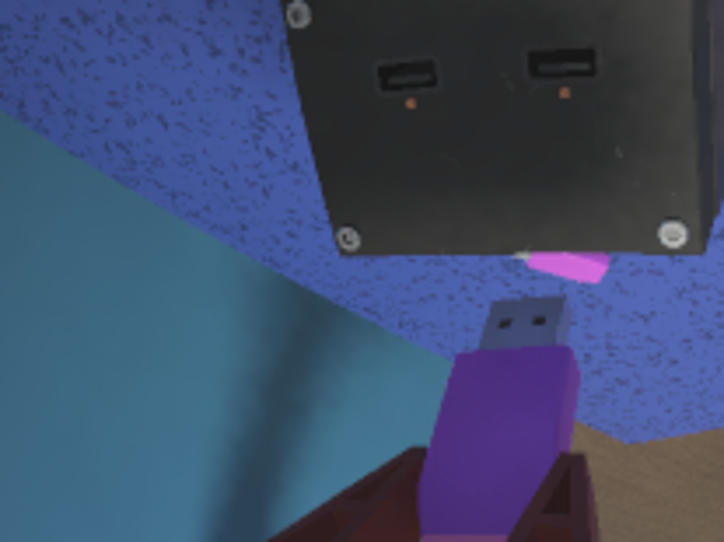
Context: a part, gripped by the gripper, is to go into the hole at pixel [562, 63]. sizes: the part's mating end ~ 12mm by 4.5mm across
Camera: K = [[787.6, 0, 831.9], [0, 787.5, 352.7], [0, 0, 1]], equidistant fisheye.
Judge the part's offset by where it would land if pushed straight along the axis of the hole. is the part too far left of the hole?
no

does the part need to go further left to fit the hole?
yes

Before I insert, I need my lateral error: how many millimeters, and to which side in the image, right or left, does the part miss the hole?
1.7 mm, right

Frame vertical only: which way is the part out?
Toward the bottom

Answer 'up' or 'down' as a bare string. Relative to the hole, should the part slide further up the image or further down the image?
up

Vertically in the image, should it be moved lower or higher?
Higher

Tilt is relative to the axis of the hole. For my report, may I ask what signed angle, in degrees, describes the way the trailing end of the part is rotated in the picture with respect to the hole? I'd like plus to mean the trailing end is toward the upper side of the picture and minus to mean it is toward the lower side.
-9°

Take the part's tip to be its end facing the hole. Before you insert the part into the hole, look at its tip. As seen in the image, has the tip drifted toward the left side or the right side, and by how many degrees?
The left side, 6 degrees
